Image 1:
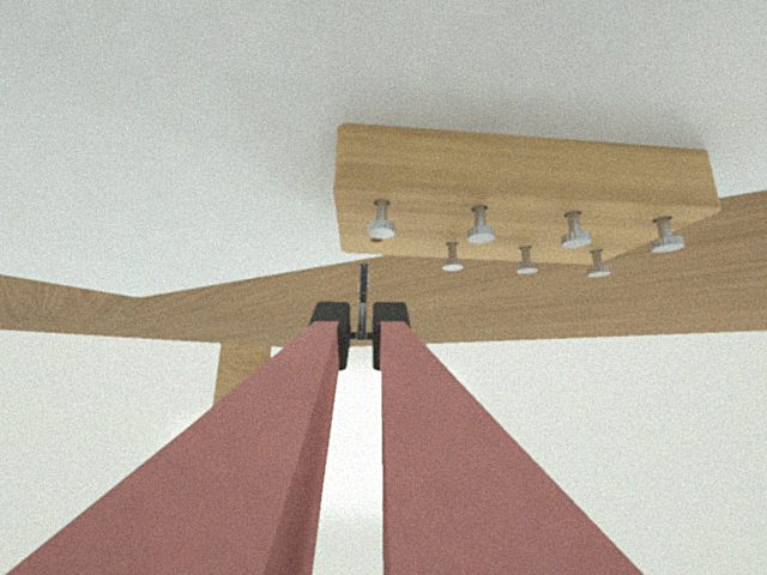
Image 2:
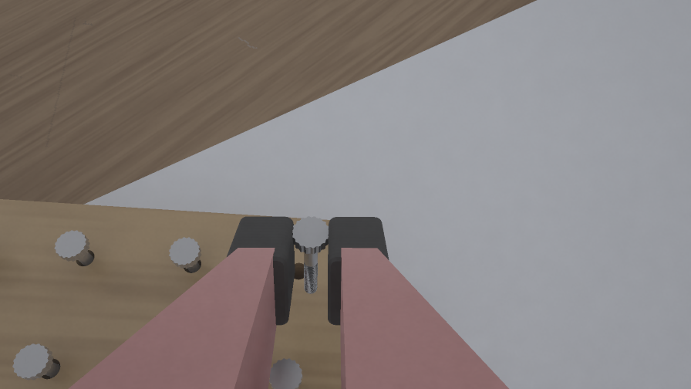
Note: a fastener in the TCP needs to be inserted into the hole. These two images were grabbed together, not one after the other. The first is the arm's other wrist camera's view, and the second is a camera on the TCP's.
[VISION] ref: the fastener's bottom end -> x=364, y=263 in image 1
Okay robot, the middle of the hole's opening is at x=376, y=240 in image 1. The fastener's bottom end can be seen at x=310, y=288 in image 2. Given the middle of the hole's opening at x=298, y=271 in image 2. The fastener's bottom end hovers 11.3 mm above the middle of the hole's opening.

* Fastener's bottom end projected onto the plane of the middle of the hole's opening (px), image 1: x=365, y=230
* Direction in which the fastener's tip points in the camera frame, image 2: [-0.05, 0.60, 0.80]
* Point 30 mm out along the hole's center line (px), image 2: x=293, y=218
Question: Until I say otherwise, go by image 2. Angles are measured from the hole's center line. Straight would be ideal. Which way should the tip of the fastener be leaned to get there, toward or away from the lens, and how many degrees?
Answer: Away from the lens, 7°
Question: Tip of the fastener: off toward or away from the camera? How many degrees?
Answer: Toward, 7°
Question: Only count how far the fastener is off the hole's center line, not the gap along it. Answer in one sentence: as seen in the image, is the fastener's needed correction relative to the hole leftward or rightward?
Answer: Its needed correction is leftward.
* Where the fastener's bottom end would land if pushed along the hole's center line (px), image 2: x=311, y=303
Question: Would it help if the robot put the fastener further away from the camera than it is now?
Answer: Yes
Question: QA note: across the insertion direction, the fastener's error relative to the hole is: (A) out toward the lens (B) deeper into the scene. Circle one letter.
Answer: A
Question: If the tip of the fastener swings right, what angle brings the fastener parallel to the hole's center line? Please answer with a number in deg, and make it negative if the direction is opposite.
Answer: 1
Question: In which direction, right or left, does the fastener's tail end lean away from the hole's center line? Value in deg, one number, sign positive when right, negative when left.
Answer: 1
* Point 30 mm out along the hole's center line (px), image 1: x=373, y=325
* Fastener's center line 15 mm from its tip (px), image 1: x=362, y=310
